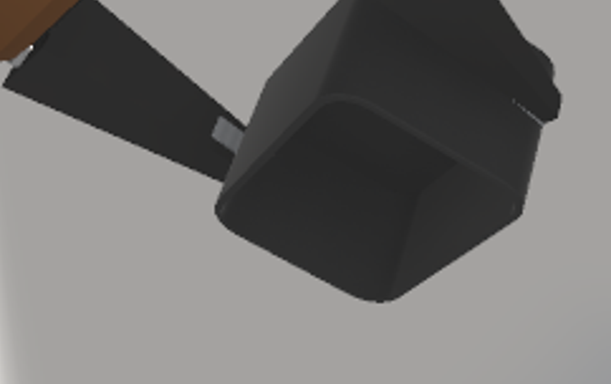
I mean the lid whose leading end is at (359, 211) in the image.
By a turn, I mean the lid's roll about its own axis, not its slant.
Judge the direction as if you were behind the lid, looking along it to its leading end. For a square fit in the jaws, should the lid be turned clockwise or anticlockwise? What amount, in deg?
11° anticlockwise

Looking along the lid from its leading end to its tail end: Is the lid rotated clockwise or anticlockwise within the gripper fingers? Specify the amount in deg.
11° anticlockwise

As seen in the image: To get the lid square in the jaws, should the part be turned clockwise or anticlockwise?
Clockwise

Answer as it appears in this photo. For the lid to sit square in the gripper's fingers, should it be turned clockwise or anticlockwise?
Clockwise
